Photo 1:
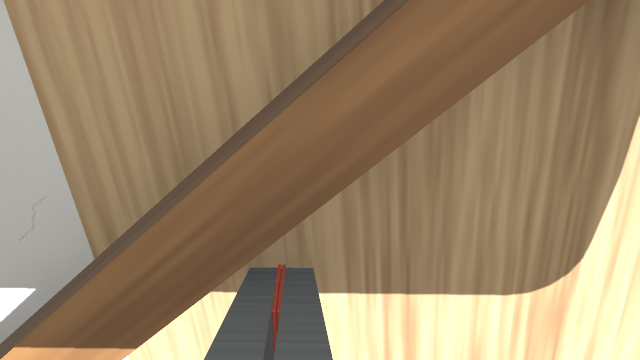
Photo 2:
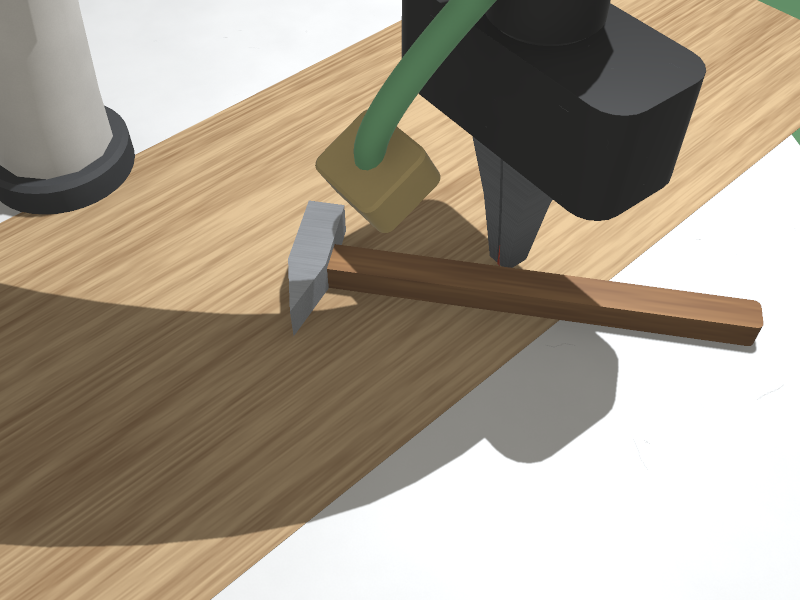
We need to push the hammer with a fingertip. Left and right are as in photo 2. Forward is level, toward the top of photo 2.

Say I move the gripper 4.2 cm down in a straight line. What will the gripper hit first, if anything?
The table
